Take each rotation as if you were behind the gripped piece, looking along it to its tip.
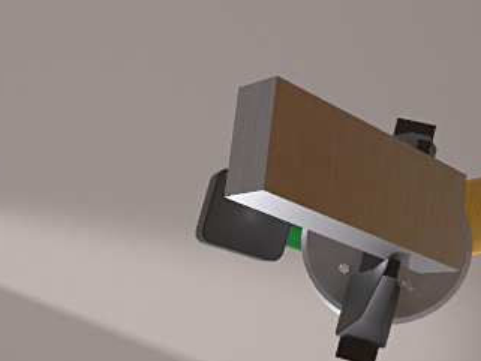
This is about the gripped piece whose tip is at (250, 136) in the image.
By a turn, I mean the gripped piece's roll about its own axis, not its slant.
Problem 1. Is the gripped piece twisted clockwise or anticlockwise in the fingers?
Clockwise
